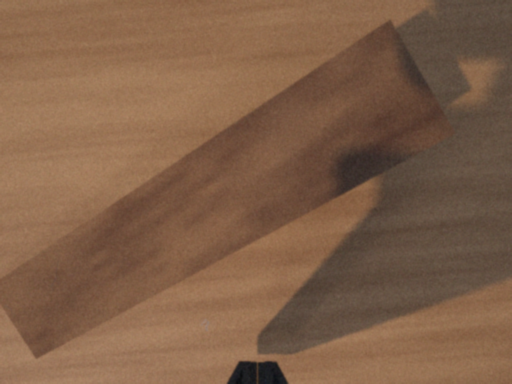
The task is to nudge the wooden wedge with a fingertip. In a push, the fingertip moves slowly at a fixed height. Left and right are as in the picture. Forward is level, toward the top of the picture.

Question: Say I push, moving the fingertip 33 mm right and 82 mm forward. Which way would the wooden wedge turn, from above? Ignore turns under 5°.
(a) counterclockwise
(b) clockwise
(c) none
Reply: a

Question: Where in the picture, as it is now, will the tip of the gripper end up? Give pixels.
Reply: [396, 35]
